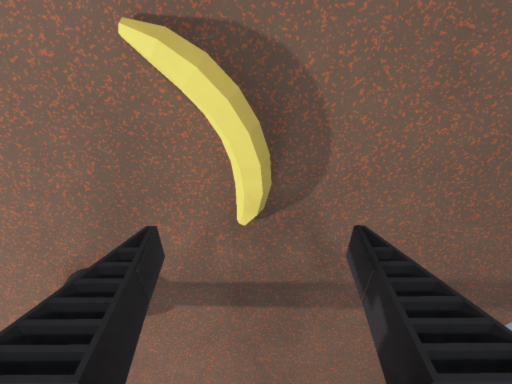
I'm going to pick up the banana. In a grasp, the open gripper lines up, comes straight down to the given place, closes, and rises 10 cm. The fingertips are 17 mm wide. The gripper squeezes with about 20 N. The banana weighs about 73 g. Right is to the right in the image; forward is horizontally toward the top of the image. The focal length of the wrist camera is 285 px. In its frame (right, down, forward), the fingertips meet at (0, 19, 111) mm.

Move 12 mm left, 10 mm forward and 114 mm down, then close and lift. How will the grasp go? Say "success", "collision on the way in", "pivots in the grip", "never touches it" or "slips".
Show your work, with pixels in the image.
Open fingertips: (185, 111) and (290, 111)
Their height above the table: 6 mm
Way in: clear.
The fingers overlap it by 19 mm from their tips.
Width at the pads: 39 mm
Once gripped, the pads press on it head-on.
Weight: about 73 g
Center of mass: (228, 134), 14 mm horizontally from the middle of where it's gripped
The pads can hold that.
Answer: success
